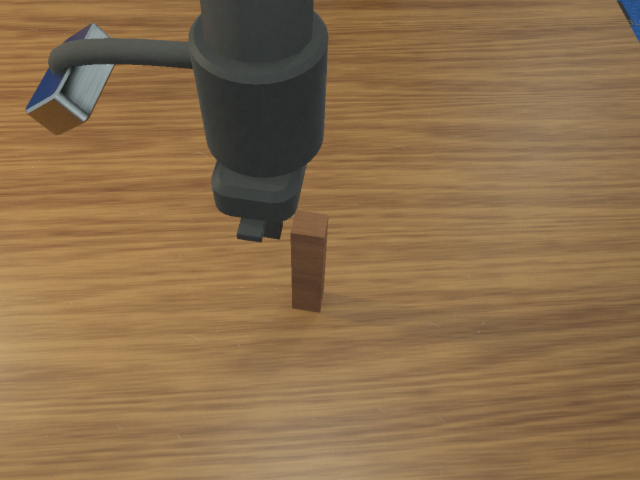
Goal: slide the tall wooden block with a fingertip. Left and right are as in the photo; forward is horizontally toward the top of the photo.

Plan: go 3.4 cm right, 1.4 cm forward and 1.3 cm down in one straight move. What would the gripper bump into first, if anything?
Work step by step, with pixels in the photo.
Path of the gripper's tip: [271, 232] to [317, 227]
Height above the table: 8.5 cm to 7.2 cm
After 1.0 cm, a finger hits the tall wooden block at [294, 215].
Answer: The tall wooden block
